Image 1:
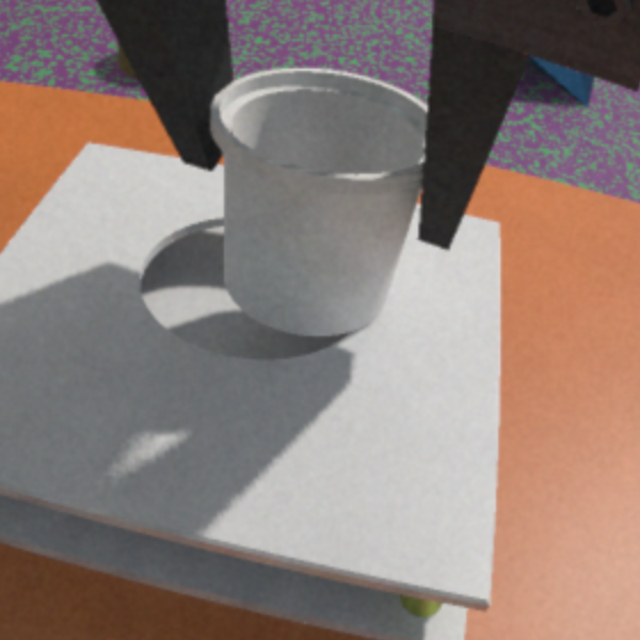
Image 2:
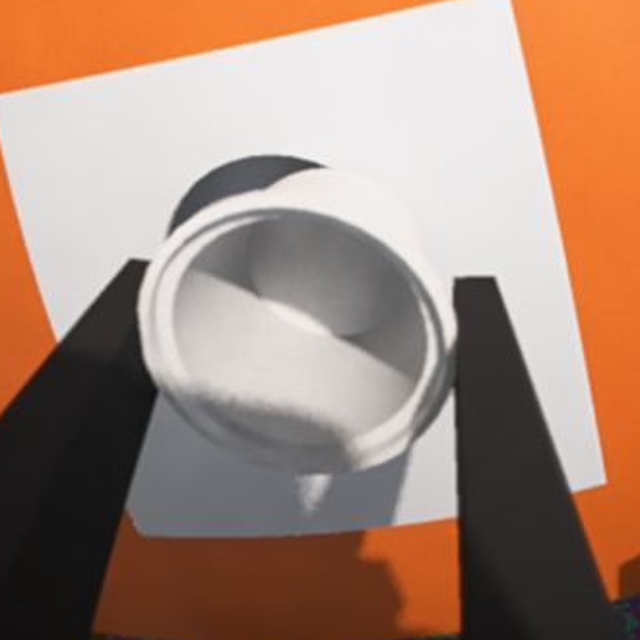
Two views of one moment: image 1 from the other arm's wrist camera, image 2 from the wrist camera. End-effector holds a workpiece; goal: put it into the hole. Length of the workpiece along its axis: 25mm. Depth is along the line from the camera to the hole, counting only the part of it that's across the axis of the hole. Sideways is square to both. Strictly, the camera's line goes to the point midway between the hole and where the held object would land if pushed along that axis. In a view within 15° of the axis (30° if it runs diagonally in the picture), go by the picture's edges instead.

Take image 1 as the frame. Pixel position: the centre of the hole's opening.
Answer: (254, 280)
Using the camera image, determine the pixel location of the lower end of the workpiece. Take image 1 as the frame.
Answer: (306, 281)
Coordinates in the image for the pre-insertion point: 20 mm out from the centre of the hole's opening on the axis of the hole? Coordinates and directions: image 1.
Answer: (267, 152)
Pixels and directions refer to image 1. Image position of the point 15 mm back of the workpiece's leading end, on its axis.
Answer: (320, 187)
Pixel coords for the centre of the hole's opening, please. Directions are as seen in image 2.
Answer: (280, 275)
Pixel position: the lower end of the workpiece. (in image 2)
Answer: (330, 257)
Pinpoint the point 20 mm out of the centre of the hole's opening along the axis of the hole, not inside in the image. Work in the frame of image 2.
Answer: (239, 344)
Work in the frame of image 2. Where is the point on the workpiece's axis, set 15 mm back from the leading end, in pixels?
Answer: (310, 305)
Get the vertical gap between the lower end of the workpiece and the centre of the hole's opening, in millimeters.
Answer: 0.6
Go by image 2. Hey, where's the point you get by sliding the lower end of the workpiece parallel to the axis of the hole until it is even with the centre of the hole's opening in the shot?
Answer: (331, 256)
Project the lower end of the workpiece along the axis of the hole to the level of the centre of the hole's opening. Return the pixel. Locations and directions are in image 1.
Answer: (305, 284)
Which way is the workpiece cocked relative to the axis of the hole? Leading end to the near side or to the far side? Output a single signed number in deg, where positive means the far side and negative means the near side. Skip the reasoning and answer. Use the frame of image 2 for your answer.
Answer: 0
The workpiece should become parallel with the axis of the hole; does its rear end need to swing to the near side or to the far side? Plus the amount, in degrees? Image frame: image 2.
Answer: 0°
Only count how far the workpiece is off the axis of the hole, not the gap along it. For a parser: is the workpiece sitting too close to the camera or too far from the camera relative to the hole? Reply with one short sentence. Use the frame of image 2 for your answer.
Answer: It is too close to the camera.
